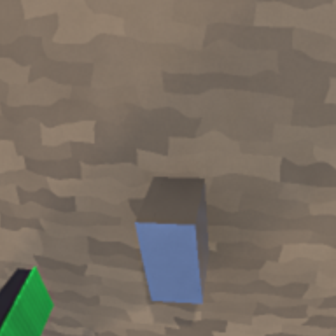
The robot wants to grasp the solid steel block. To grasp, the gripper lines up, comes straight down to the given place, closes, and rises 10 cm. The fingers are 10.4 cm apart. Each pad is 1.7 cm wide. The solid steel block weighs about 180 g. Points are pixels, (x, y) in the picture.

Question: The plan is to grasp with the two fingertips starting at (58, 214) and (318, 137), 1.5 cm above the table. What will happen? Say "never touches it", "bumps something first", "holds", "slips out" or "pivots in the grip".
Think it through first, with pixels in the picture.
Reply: Way in: clear.
The fingers overlap it by 1.4 cm from their tips.
They meet a corner or a slope.
That's too steep for friction to hold.
Answer: slips out
